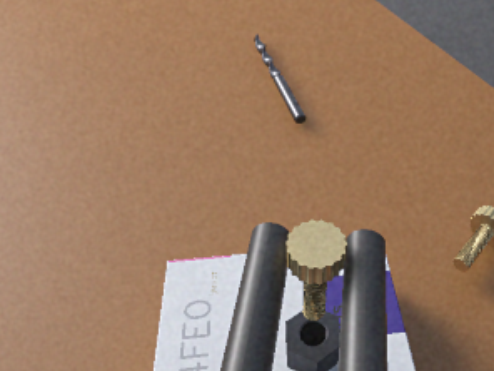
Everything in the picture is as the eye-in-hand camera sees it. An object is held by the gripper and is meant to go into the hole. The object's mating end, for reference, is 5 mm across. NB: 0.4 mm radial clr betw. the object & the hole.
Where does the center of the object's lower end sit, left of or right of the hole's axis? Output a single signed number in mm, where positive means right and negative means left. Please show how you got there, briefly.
Tip at x=314, y=310, hole at x=313, y=332
Gap along the axis ≈ 7.5 mm
Pushed straight in, it lands at x=313, y=331
Its miss has a component of 0.2 px left
Scale that way ≈ 4.49 px/mm
Offset = 0.2 / 4.49 = 0.0 mm
Answer: 0.0
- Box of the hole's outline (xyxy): [300, 320, 326, 345]
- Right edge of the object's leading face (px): x=325, y=311
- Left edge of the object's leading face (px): x=302, y=310
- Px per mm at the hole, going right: 4.5
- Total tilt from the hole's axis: 0 degrees
